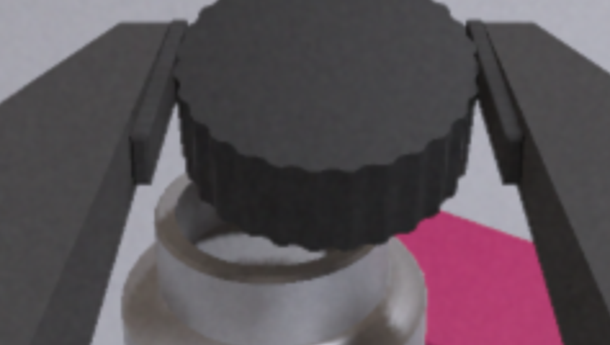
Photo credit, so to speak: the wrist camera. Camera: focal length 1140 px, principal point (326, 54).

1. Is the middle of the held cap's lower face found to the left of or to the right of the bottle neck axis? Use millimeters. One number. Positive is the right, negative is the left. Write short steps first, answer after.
Leading end at (325, 138), bottle neck at (272, 206)
Gap along the axis ≈ 12.6 mm
Pushed straight on, it lands at (325, 214)
Its miss has a component of 53.2 px to the right
Scale that way ≈ 6.97 px/mm
Offset = 53.2 / 6.97 = 7.6 mm
Answer: 7.6

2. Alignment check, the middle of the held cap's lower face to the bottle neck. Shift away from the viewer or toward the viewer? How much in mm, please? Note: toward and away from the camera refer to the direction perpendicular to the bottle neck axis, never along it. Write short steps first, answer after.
Leading end at (325, 138), bottle neck at (272, 206)
Gap along the axis ≈ 12.6 mm
Pushed straight on, it lands at (325, 214)
Its miss has a component of 9.6 px toward the viewer
Scale that way ≈ 4.02 px/mm
Offset = 9.6 / 4.02 = 2.4 mm
Answer: Away, 2.4 mm

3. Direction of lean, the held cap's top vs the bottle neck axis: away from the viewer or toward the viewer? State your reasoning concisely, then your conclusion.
Leading end at (325, 138)
10 mm back along its center line: (326, 85)
If it were straight, that would be at (325, 74)
The difference has a component of 9.0 px toward the viewer
At about 3.59 px/mm, that's 9.0 / 3.59 = 2.5 mm
Its top leans asin(2.5 / 10) = 14° that way, so its leading end points away from the viewer
Answer: Toward

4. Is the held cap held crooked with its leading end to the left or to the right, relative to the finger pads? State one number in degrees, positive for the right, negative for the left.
-1

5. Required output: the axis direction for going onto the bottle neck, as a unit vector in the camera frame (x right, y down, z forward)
[0.00, 0.89, 0.45]

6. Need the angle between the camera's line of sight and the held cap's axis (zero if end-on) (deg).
44°

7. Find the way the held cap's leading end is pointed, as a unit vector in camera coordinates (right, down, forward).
[-0.01, 0.75, 0.66]

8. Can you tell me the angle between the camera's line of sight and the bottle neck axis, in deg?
55°
